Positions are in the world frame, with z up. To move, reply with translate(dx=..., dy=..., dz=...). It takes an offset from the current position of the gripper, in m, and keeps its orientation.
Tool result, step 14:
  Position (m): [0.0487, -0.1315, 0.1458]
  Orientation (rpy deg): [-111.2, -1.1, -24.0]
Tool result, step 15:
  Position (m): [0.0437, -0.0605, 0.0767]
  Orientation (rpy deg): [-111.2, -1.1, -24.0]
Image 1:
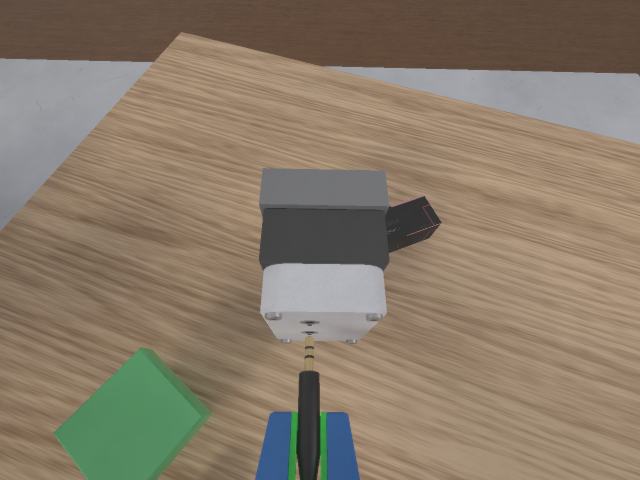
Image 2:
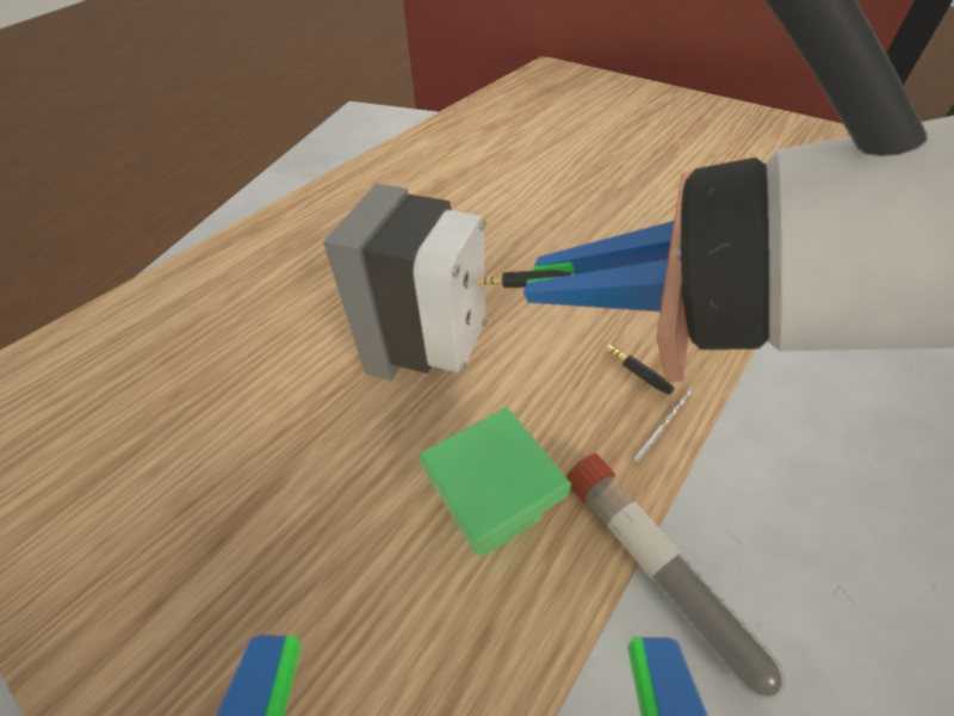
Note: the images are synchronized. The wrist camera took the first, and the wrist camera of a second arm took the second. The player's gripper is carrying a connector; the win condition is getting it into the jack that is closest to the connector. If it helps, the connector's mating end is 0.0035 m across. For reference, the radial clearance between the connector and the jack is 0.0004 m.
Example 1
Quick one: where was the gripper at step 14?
[0.0487, -0.1315, 0.1458]
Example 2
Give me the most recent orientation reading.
[-111.2, -1.1, -24.0]
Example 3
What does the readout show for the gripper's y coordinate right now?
-0.0605 m
